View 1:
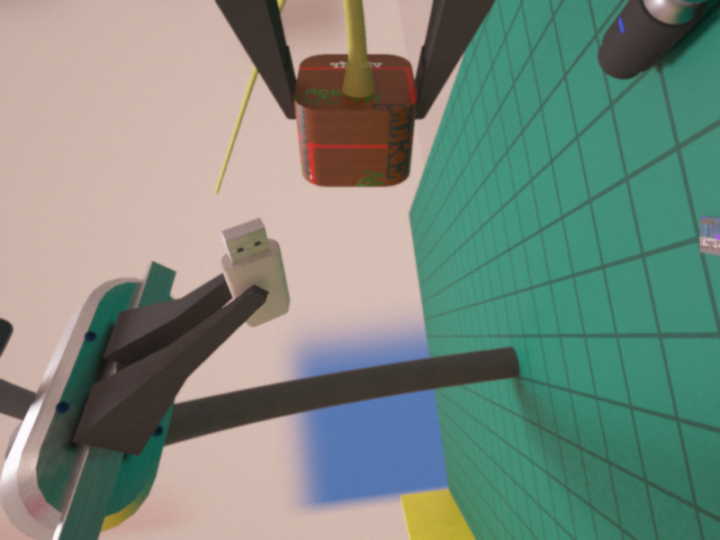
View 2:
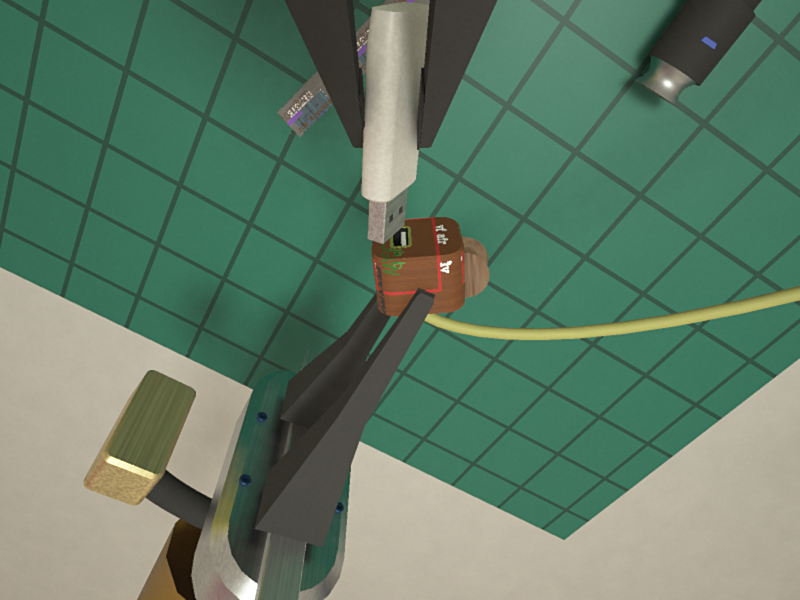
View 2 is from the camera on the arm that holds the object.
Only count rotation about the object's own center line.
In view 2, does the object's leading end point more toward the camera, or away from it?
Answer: away
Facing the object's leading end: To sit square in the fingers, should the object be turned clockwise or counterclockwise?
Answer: clockwise
